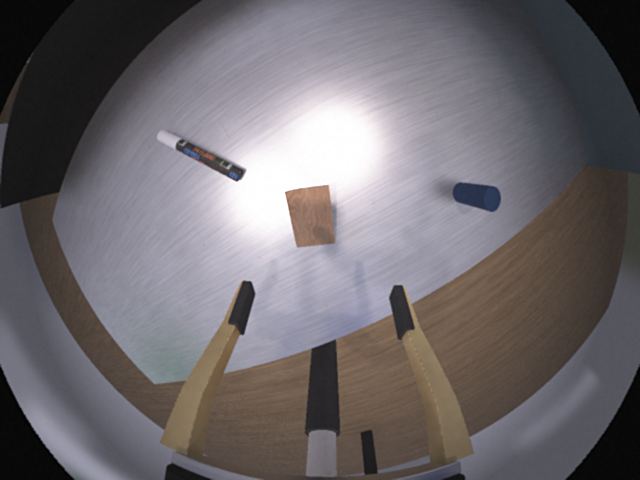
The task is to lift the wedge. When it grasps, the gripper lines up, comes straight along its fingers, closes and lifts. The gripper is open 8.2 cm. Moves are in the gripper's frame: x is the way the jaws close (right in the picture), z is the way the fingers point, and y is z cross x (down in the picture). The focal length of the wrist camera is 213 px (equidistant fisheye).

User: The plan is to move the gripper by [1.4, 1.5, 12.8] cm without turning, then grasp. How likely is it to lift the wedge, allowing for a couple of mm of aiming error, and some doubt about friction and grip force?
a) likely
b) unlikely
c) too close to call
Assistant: b

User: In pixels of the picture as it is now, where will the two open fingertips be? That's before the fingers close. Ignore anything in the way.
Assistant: [299, 207] and [373, 209]

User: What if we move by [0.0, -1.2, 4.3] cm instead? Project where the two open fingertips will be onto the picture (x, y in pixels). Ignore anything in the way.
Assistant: [266, 231] and [381, 234]

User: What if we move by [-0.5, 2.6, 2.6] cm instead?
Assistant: [263, 284] and [369, 287]
